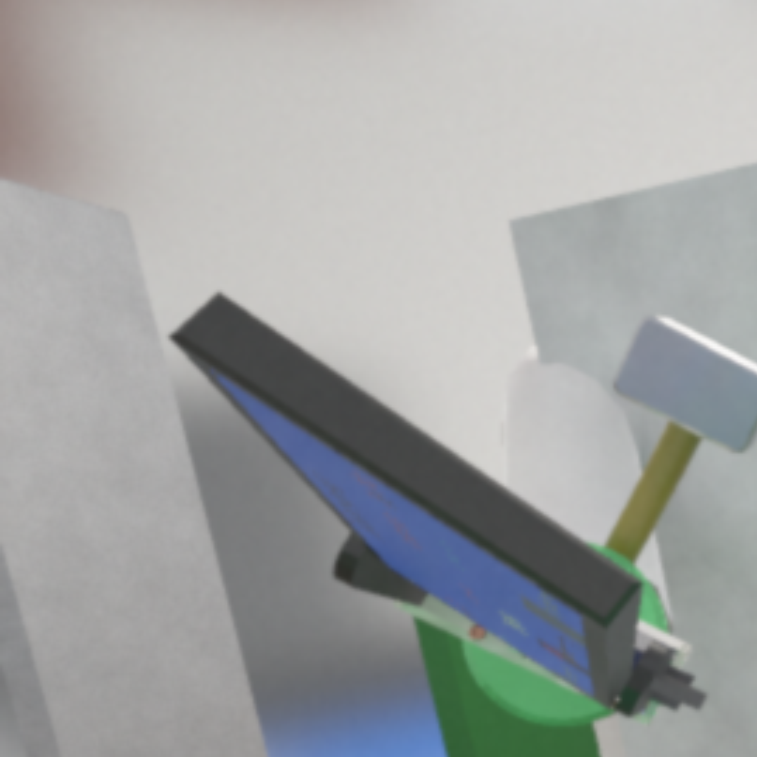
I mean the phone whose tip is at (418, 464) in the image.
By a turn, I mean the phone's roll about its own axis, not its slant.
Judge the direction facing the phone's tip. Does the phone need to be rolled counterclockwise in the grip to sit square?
Yes
